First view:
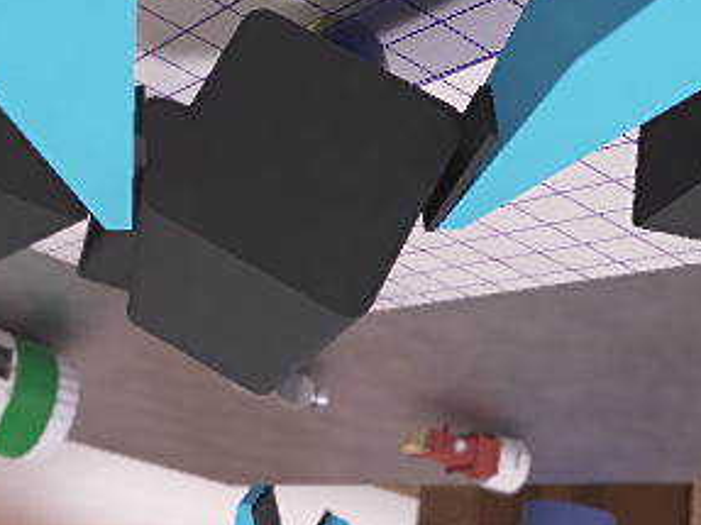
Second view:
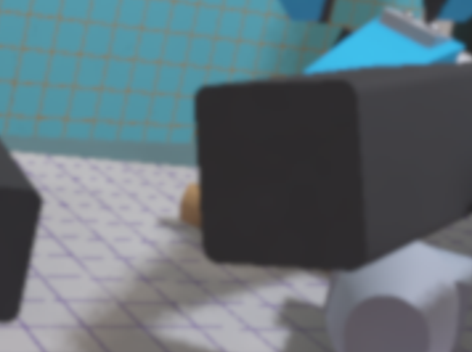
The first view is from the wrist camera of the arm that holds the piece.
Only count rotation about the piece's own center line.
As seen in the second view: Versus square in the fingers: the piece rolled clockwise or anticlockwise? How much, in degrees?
Anticlockwise, 30°
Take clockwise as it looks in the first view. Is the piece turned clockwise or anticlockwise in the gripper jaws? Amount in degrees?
Clockwise, 30°
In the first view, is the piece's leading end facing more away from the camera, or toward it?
Away
